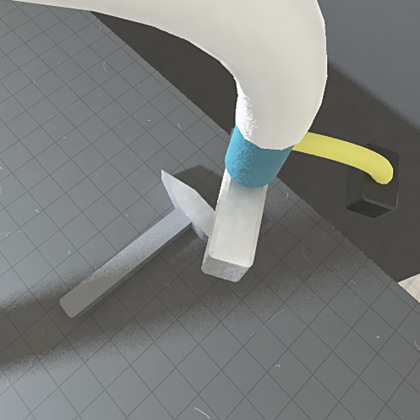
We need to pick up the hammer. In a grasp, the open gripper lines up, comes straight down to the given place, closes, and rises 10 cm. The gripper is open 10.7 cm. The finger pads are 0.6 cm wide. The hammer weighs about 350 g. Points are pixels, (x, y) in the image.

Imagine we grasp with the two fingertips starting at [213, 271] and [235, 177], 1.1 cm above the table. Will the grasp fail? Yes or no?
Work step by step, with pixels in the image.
Way in: clear.
The fingers overlap it by 1.2 cm from their tips.
They meet a corner or a slope.
That's too steep for friction to hold.
Answer: Yes
